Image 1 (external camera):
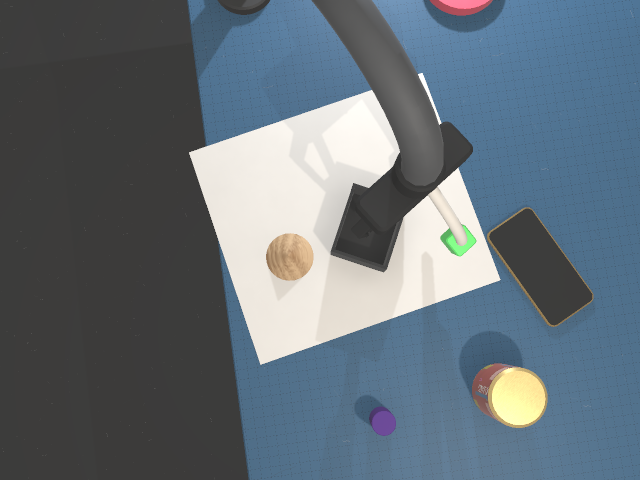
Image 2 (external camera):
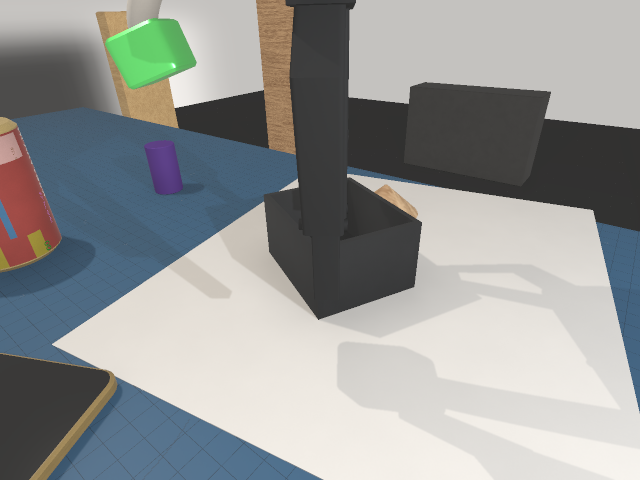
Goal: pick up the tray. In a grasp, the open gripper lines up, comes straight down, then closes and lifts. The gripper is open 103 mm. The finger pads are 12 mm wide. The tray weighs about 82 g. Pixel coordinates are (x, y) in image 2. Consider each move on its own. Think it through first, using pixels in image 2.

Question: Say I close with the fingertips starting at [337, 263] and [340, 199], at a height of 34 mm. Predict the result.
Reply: Way in: a finger hits the tray at [346, 239].
Answer: A finger hits the tray on the way in.

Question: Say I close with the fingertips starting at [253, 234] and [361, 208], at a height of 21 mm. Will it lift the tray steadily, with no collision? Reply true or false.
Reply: Way in: clear.
The fingers overlap it by 33 mm from their tips.
Width at the pads: 78 mm
Once gripped, the pads press on it head-on.
Weight: about 82 g
Center of mass: [336, 245], 47 mm horizontally from the middle of where it's gripped
The pads can hold that.
Answer: true

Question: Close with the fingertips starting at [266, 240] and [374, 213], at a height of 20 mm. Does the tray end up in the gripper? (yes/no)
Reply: Way in: clear.
The fingers overlap it by 34 mm from their tips.
Width at the pads: 79 mm
Once gripped, the pads press on it head-on.
Weight: about 82 g
Center of mass: [336, 245], 35 mm horizontally from the middle of where it's gripped
The pads can hold that.
Answer: yes

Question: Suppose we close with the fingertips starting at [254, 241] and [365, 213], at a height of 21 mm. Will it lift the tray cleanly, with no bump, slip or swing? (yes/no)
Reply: Way in: clear.
The fingers overlap it by 33 mm from their tips.
Width at the pads: 78 mm
Once gripped, the pads press on it head-on.
Weight: about 82 g
Center of mass: [336, 245], 37 mm horizontally from the middle of where it's gripped
The pads can hold that.
Answer: yes

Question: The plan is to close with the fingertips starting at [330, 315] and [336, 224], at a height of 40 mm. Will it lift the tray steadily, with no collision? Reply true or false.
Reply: Way in: clear.
The fingers overlap it by 14 mm from their tips.
Width at the pads: 10 mm
Once gripped, the pads press on it head-on.
Weight: about 82 g
Center of mass: [336, 245], 53 mm horizontally from the middle of where it's gripped
The pads can hold that.
Answer: true
